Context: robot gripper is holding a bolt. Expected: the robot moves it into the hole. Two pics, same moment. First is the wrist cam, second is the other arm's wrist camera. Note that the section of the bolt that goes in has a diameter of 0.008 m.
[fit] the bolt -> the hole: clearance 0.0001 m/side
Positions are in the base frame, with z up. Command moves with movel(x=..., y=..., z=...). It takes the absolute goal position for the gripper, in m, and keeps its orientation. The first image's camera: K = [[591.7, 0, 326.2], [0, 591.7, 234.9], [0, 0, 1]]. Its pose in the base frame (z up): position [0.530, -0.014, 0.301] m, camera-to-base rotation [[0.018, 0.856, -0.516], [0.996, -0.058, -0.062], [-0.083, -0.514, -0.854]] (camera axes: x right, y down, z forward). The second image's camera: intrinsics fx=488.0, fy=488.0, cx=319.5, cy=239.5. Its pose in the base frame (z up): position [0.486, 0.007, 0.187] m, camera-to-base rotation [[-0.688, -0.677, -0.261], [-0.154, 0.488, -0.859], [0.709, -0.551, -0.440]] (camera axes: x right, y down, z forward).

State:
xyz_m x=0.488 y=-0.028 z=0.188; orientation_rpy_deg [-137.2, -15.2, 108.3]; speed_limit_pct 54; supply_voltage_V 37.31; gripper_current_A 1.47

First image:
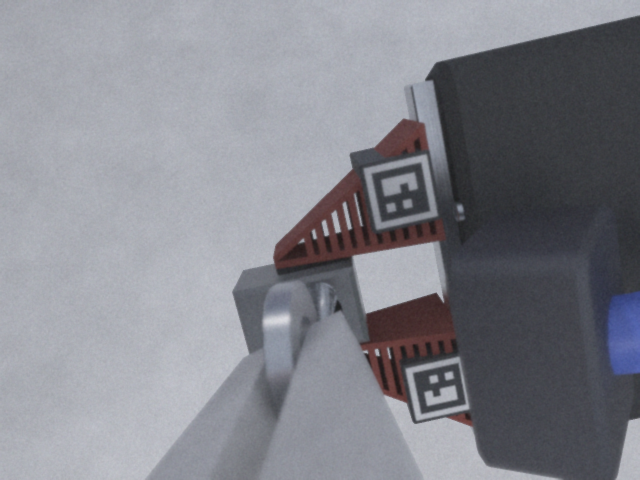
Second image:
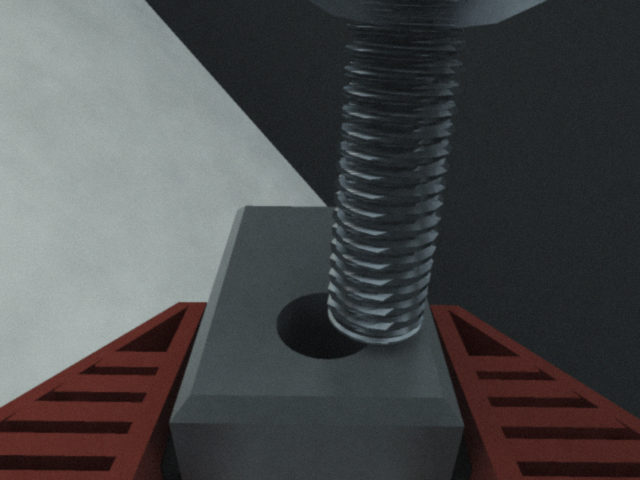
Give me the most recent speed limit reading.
54%
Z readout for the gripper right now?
0.188 m
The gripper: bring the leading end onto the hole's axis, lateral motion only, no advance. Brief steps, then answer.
Now at x=0.488 y=-0.028 z=0.188
Move by x=0.003 y=0.001 z=-0.003
x: 0.488 + 0.003 = 0.491
y: -0.028 + 0.001 = -0.027
z: 0.188 - 0.003 = 0.185
Answer: movel(x=0.491, y=-0.027, z=0.185)
